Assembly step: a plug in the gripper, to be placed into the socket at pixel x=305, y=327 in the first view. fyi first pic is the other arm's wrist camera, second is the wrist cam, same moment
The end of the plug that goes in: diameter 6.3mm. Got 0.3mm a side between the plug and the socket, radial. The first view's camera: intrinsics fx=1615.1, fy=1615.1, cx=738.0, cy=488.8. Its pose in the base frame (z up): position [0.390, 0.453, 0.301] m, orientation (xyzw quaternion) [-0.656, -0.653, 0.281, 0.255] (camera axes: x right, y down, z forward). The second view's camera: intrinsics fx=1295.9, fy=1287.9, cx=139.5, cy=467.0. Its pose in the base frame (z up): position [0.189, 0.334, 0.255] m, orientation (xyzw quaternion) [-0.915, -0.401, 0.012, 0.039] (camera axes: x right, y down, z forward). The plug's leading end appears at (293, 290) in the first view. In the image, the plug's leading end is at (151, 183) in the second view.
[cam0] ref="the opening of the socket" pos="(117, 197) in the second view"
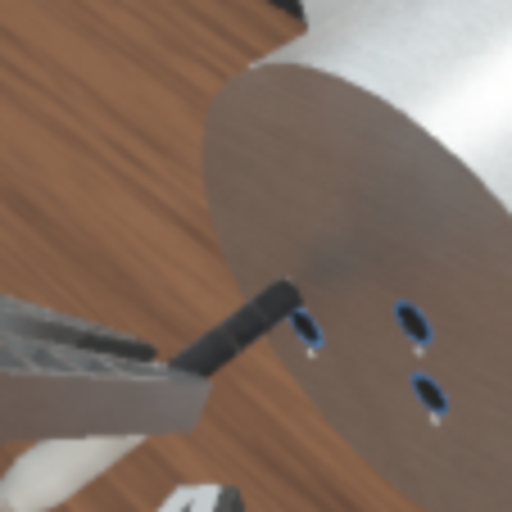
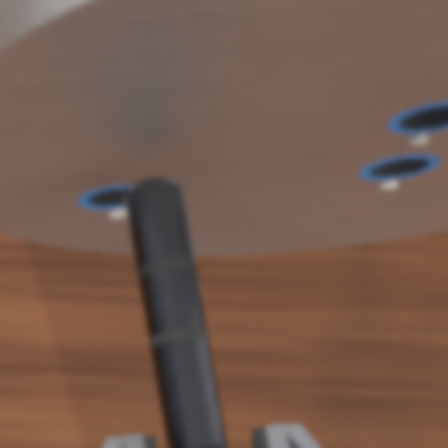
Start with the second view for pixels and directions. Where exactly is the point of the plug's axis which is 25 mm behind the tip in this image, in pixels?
(192, 414)
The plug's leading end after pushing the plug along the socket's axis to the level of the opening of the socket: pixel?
(149, 161)
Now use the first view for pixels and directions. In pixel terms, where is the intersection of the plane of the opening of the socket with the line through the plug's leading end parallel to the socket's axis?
(303, 283)
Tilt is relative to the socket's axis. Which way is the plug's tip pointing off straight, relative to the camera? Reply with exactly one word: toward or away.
away
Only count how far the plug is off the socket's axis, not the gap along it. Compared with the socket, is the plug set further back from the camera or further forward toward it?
Further forward
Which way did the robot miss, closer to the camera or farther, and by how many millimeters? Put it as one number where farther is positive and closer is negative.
-10 mm
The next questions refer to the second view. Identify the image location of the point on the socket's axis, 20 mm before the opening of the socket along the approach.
(136, 367)
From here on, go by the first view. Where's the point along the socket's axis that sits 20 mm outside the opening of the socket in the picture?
(223, 385)
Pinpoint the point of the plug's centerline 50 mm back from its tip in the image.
(75, 454)
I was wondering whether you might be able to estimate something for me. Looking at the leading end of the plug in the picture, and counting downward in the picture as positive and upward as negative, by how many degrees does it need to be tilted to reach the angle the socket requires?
+2°
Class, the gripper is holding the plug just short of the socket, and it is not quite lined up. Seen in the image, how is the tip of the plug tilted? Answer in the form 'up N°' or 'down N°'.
up 2°
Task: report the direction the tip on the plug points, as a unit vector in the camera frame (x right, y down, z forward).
[0.55, -0.61, 0.57]
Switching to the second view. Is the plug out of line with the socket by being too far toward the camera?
Yes
